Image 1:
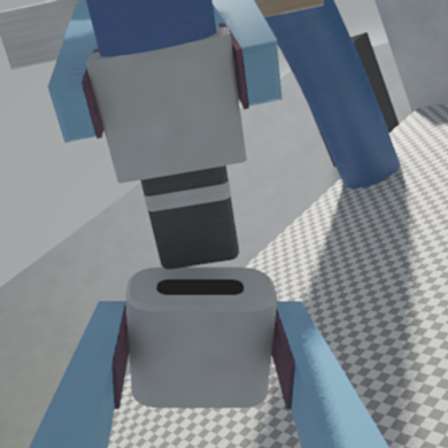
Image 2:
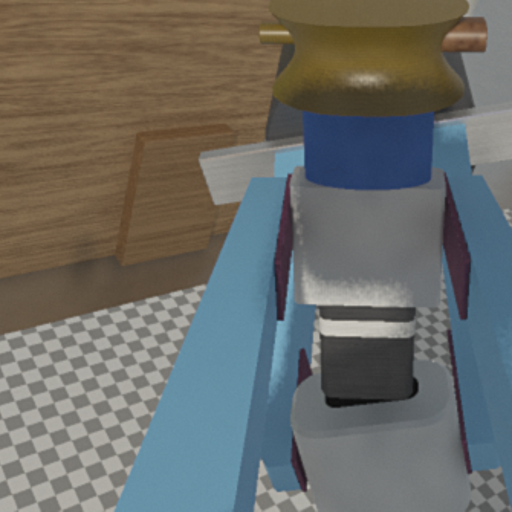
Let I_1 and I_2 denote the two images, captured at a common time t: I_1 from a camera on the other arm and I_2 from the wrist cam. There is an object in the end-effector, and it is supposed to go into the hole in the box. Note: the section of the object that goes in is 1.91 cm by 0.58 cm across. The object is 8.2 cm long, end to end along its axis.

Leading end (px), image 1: (200, 259)
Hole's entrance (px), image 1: (200, 286)
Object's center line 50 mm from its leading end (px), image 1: (157, 41)
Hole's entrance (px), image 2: (371, 391)
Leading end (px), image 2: (366, 389)
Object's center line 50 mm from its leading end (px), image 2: (367, 174)
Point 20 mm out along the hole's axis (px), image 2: (354, 319)
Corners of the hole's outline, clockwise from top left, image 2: (325, 384), (417, 373), (419, 398), (323, 409)
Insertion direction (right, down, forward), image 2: [0.19, 0.89, 0.42]
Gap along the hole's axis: 5.0 mm
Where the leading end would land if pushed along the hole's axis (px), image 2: (371, 407)
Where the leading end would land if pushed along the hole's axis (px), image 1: (200, 277)
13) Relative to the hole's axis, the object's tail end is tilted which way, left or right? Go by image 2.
Right
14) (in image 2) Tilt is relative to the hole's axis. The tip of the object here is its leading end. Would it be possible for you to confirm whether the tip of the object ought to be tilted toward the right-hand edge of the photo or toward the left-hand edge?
It ought to be tilted toward the right-hand edge.
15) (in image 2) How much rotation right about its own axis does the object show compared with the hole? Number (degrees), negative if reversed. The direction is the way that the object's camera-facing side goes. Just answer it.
-1
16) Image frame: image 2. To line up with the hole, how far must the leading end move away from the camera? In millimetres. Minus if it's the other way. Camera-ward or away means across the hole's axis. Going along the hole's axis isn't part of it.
4.6
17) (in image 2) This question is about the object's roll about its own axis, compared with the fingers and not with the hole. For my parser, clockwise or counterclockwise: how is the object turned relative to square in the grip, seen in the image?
clockwise
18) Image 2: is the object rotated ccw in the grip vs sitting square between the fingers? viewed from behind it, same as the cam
no
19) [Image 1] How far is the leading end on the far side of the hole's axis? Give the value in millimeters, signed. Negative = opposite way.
4.7
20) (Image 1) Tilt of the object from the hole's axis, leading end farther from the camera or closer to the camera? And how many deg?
Farther, 3°
